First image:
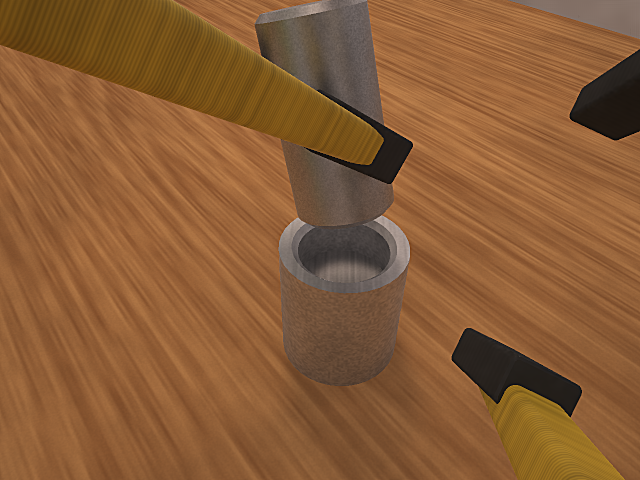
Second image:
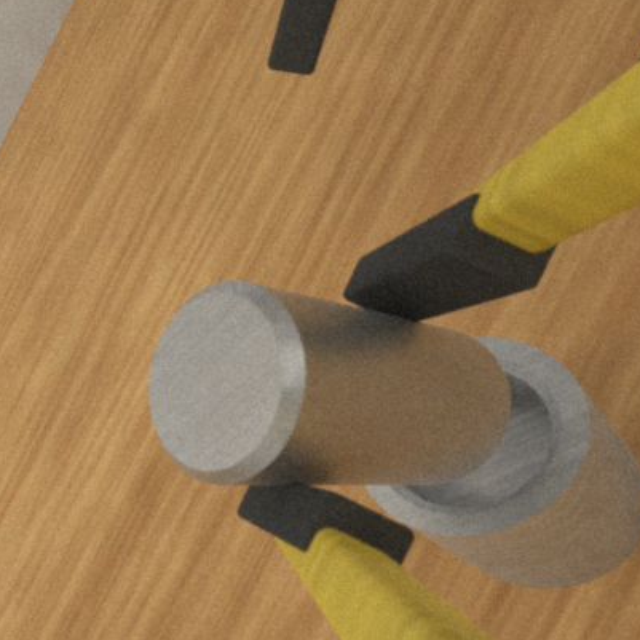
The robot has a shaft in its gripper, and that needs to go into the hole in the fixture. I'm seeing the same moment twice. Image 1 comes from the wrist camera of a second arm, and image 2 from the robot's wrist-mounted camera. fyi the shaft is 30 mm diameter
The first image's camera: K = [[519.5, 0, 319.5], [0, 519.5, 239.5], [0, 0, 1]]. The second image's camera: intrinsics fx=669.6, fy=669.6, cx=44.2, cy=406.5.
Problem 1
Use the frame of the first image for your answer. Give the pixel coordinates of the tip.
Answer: (346, 210)
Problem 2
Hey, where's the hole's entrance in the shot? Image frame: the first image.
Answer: (344, 245)
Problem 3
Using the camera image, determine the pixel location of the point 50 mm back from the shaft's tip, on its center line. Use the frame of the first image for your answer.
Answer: (315, 40)
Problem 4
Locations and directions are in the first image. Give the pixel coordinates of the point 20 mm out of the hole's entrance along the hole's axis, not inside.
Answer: (347, 195)
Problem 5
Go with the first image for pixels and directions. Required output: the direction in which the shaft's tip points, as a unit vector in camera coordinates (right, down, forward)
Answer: [0.19, 0.89, 0.43]
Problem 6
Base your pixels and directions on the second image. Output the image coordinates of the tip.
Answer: (428, 406)
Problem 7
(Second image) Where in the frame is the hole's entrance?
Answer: (458, 432)
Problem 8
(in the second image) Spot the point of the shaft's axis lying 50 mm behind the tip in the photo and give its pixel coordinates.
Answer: (250, 386)
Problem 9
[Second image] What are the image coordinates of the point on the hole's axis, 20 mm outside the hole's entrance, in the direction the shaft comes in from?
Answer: (416, 395)
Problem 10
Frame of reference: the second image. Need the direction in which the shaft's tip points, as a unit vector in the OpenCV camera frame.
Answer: [0.85, 0.06, 0.53]
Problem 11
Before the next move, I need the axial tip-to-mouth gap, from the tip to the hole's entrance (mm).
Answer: 14 mm
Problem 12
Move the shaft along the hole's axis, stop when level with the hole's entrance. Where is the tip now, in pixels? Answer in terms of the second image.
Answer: (458, 432)
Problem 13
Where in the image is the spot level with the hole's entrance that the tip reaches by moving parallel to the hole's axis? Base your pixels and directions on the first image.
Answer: (344, 245)
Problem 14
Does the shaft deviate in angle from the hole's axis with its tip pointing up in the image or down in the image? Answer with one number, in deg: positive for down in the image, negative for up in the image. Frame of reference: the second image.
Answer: -14
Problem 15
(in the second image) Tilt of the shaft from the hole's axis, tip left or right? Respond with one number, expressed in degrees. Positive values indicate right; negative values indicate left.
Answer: 12
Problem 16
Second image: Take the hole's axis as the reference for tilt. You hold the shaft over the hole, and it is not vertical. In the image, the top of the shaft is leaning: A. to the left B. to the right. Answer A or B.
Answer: A
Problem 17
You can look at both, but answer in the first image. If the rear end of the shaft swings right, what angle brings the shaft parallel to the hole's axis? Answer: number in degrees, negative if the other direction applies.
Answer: 13
